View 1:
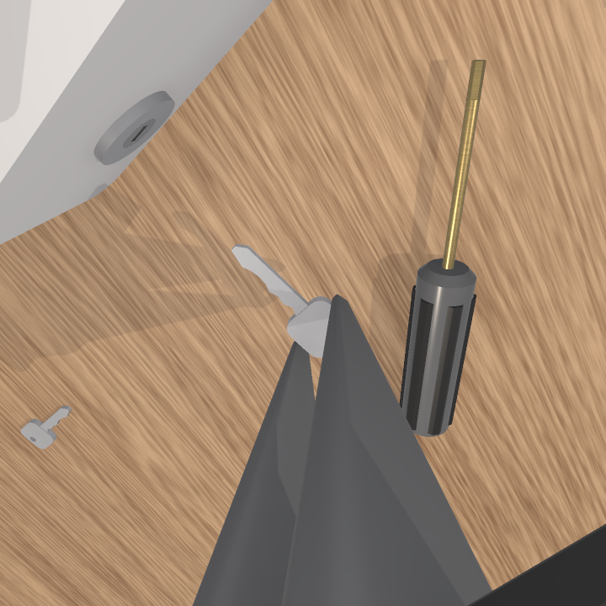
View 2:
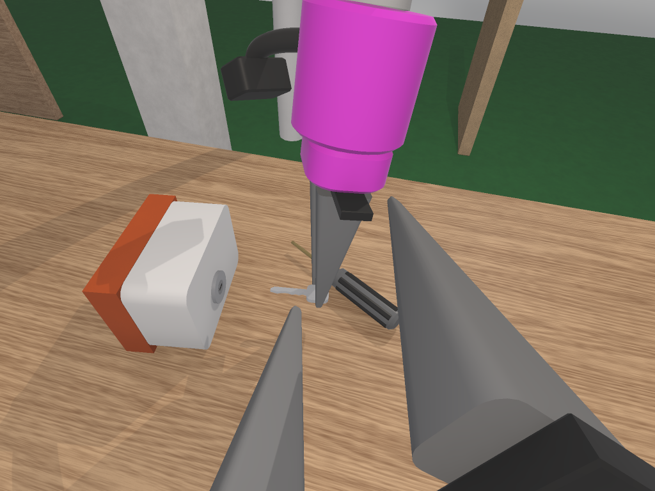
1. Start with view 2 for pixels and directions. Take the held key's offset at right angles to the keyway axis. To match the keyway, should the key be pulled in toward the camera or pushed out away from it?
Pushed out

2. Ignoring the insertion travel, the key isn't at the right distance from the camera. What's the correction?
Move it farther from the camera.

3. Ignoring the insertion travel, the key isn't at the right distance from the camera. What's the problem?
It's too close to the camera.

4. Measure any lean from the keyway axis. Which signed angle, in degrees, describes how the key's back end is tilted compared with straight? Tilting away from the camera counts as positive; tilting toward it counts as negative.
+5°

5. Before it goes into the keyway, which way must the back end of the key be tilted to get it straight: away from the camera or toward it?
The back end must be tilted 5° toward the camera.
